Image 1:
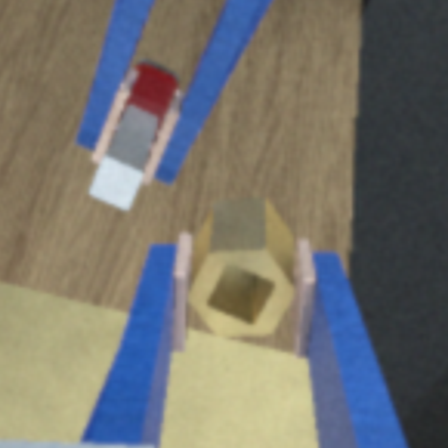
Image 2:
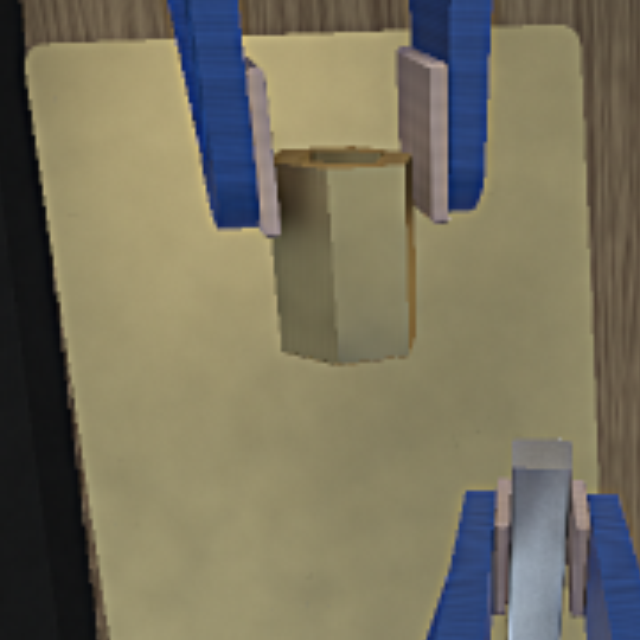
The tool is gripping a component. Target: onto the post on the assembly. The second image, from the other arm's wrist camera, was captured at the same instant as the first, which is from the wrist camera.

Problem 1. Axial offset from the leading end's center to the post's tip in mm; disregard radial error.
20.4 mm
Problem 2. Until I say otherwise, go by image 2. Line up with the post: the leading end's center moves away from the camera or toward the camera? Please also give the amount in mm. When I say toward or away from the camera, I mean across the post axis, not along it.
Away, 4.7 mm
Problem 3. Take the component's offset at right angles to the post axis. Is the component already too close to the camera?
Yes
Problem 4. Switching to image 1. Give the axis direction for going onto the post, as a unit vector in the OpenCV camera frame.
[0.00, -0.47, 0.88]
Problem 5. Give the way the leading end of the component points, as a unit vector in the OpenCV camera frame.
[0.04, -0.54, 0.84]
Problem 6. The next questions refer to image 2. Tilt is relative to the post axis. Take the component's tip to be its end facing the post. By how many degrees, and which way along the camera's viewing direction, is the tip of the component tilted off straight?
6° toward the camera
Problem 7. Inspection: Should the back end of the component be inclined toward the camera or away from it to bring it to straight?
The back end should be inclined 6° toward the camera.
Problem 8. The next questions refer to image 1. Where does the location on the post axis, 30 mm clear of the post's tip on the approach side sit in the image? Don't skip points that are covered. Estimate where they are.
x=99, y=228
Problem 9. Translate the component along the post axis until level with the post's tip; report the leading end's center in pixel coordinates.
x=241, y=207
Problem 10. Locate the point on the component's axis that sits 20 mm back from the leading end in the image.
x=241, y=283
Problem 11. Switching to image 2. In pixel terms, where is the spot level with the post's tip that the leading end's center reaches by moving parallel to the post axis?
x=361, y=470
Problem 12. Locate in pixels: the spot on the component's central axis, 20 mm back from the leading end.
x=343, y=192
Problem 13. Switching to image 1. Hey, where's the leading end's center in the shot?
x=244, y=238
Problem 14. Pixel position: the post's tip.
x=116, y=183
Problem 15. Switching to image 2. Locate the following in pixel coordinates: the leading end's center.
x=351, y=343
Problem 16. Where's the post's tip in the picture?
x=542, y=453
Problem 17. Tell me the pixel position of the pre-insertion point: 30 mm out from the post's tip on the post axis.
x=551, y=264
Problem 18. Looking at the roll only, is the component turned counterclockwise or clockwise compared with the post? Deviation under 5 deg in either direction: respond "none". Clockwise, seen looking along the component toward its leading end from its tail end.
none
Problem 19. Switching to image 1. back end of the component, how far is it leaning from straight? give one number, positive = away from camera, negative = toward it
+5°
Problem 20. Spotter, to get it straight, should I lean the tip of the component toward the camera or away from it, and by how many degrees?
Away from the camera, 5°
